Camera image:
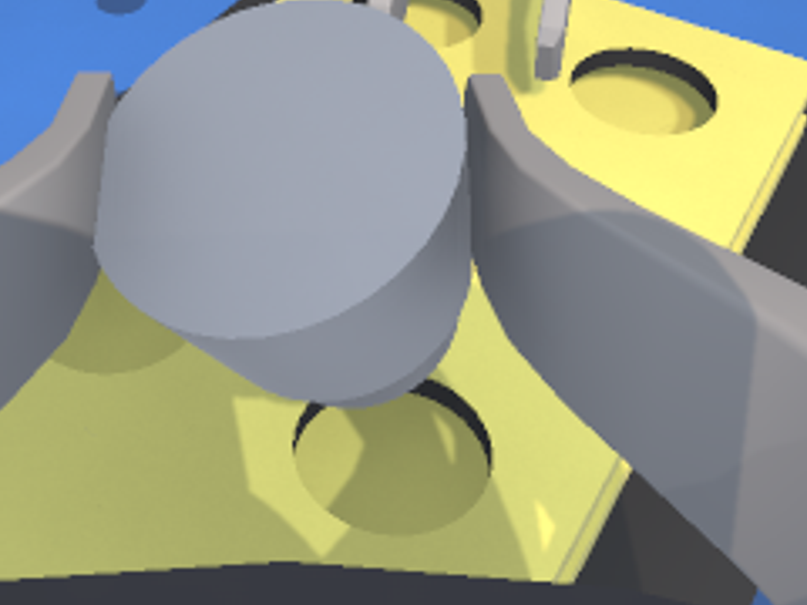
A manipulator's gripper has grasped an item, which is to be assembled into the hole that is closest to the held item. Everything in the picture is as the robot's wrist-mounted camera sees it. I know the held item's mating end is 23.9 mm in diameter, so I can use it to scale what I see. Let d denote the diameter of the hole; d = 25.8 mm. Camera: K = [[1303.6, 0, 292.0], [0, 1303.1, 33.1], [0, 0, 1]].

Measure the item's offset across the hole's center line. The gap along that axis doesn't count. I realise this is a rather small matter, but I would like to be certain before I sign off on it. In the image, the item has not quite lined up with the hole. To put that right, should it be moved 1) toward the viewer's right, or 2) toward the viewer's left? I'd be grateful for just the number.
1
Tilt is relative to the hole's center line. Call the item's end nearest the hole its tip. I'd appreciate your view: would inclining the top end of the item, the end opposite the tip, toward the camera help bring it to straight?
No
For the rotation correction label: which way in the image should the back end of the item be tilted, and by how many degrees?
Right, 16°
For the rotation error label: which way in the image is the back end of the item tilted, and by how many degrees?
Left, 16°
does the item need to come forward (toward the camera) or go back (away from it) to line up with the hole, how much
back, 1.1 mm
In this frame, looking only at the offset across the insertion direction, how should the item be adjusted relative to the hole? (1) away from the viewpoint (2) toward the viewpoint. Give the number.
1
